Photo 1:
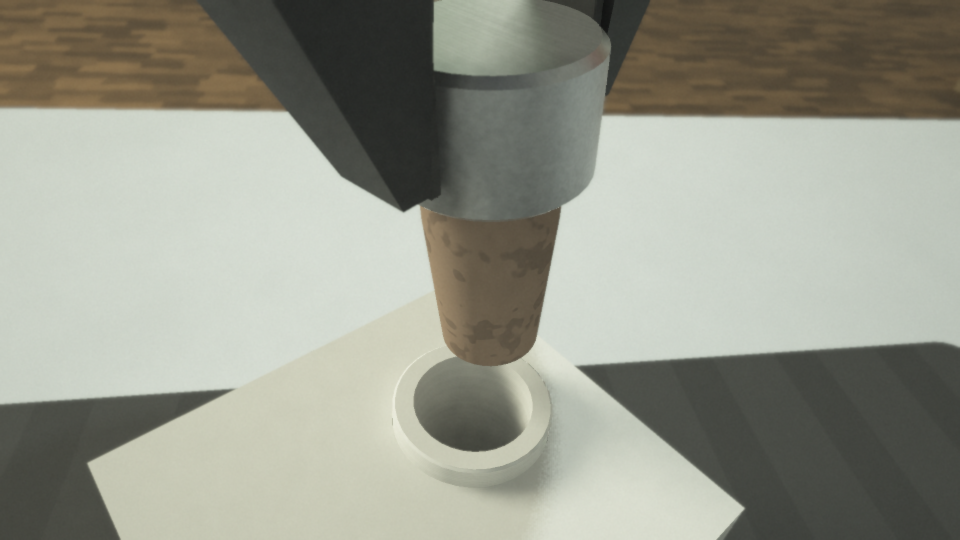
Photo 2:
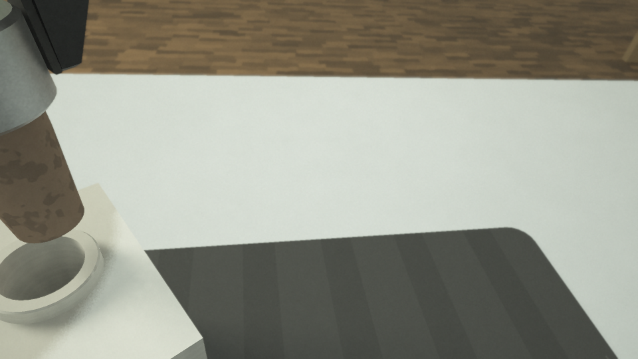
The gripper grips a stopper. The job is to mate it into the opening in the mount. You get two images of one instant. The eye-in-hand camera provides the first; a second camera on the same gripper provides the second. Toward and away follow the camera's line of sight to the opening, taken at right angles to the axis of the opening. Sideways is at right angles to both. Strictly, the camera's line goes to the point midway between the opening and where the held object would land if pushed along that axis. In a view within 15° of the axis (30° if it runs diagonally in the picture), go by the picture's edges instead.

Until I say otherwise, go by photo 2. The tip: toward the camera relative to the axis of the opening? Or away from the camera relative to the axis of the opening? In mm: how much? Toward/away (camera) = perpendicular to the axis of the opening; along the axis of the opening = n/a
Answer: Away, 3.6 mm
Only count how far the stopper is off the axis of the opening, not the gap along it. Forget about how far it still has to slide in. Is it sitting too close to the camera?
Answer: No
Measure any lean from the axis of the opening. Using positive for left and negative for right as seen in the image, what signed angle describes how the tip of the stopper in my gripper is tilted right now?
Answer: -4°
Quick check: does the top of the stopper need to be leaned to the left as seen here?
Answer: No.
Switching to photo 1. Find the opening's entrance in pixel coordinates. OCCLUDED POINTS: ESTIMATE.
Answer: (473, 400)
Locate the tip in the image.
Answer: (489, 330)
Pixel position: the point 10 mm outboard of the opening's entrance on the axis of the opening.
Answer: (477, 357)
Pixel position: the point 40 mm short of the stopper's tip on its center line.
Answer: (490, 84)
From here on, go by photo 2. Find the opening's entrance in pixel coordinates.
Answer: (41, 265)
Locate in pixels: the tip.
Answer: (50, 219)
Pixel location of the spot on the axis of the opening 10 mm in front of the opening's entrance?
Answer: (24, 237)
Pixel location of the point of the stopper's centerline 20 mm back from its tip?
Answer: (8, 150)
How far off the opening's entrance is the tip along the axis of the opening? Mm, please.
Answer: 9.0 mm
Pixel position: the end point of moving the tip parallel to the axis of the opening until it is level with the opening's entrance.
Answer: (62, 244)
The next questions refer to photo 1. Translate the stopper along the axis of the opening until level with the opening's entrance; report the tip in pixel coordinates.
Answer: (485, 368)
